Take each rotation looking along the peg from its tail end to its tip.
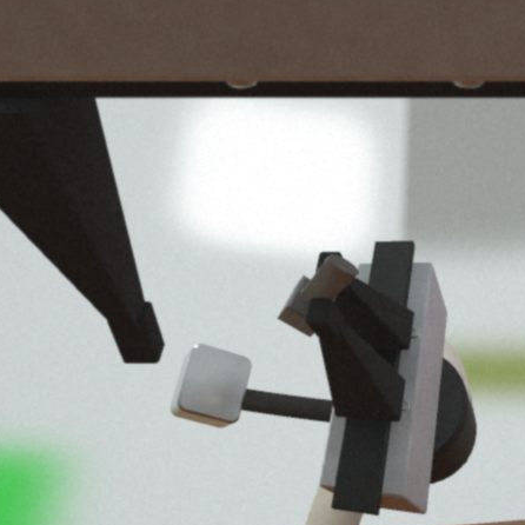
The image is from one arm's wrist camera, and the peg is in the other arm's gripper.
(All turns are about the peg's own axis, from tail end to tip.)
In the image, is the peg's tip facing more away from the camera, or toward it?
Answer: toward
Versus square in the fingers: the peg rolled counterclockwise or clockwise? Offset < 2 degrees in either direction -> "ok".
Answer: counterclockwise
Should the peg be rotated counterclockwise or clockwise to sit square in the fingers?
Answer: clockwise
